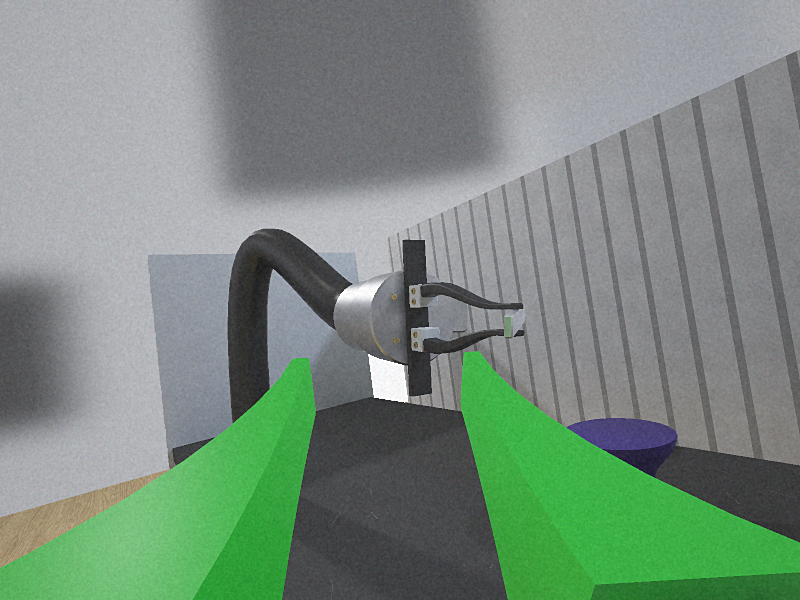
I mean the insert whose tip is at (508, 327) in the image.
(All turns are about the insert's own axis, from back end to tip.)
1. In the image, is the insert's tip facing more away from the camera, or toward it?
toward

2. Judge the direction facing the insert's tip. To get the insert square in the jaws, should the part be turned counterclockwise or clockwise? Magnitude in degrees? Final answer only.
counterclockwise, 4°

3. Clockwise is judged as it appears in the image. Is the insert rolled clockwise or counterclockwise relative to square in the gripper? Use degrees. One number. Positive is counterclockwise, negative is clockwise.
-4
